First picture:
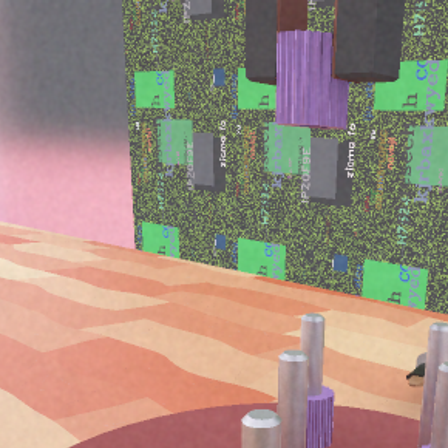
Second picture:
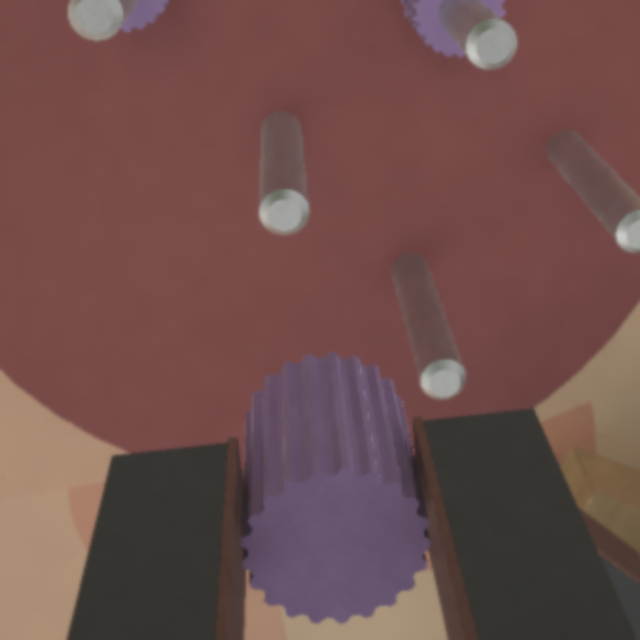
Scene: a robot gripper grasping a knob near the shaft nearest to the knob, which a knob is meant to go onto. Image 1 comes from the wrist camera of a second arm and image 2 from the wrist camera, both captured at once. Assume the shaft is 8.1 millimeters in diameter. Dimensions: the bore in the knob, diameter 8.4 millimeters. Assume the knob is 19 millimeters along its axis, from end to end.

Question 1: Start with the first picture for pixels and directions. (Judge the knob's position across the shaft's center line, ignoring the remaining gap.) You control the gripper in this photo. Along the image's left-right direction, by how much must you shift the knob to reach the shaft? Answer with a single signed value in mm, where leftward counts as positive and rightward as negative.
+2.6 mm
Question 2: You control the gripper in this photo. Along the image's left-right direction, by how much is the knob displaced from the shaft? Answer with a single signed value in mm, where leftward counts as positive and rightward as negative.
-2.6 mm
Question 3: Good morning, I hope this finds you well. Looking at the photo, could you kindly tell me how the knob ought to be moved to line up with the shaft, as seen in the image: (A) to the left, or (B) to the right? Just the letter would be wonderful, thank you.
A
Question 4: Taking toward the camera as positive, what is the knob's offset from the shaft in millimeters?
2.4 mm
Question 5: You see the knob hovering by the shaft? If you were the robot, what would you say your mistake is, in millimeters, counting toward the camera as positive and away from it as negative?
+2.4 mm
